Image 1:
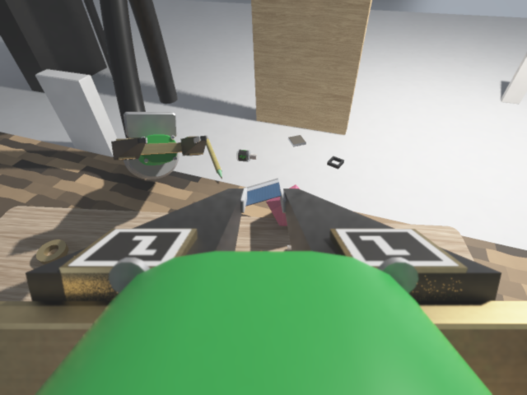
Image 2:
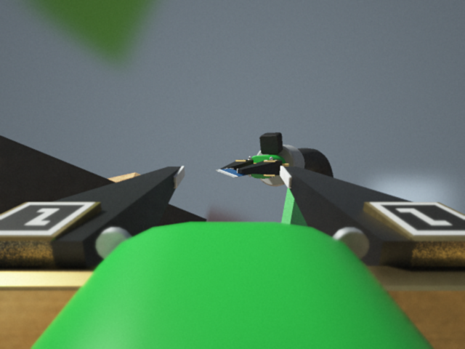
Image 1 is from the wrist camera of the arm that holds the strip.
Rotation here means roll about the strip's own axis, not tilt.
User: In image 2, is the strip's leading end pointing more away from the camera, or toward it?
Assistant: toward

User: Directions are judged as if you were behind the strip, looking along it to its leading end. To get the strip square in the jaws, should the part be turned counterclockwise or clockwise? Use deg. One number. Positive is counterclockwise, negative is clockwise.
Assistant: -17
